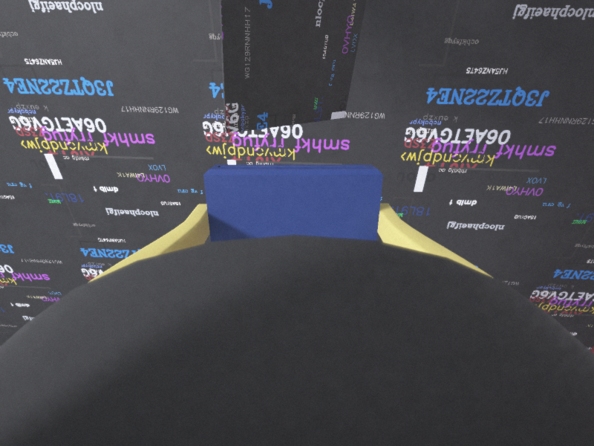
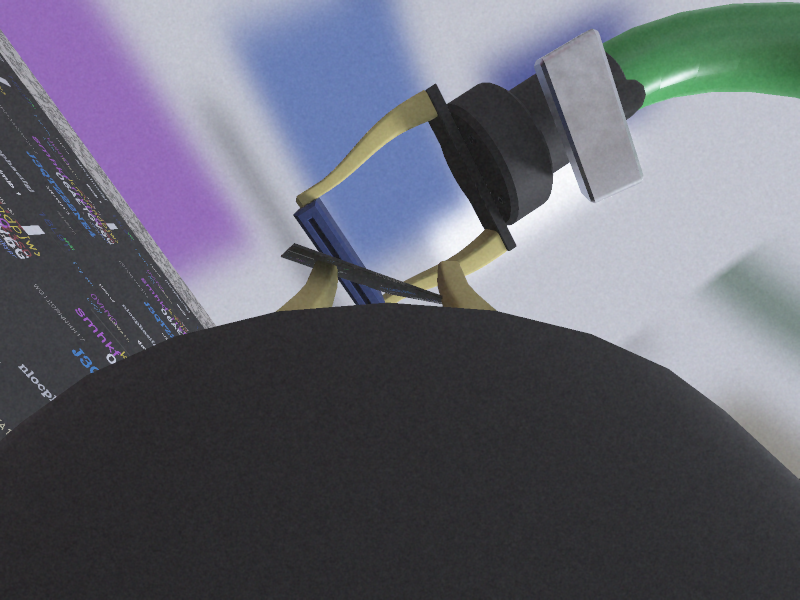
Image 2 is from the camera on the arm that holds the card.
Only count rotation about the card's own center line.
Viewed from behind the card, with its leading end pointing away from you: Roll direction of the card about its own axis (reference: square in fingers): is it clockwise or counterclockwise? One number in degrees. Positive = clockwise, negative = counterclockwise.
19.0

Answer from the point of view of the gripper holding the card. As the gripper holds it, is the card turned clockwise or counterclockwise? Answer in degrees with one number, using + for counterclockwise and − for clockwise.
-19.0

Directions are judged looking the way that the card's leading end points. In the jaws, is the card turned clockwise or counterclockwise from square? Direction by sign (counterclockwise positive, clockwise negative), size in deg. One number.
-19.0

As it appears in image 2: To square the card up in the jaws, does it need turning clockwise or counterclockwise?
counterclockwise
